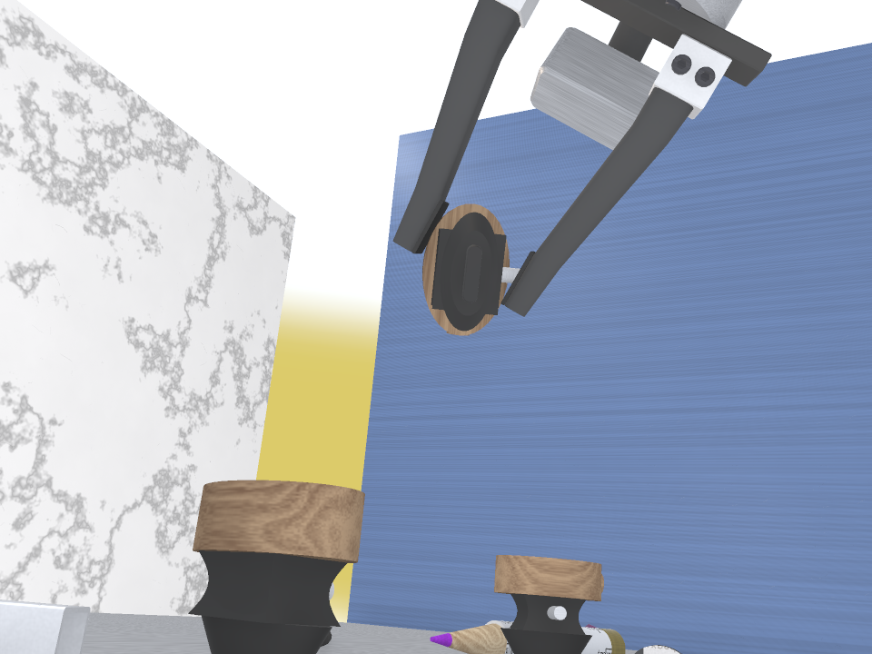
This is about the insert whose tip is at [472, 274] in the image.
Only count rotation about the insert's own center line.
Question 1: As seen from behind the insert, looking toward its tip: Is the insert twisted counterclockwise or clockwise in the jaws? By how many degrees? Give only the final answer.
clockwise, 24°
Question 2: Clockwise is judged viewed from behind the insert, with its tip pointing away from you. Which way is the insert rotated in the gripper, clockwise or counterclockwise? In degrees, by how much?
clockwise, 24°
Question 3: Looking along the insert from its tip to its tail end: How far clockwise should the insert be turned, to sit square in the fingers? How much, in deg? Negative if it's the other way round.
24
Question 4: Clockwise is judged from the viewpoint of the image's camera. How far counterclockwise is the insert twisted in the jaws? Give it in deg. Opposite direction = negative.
24
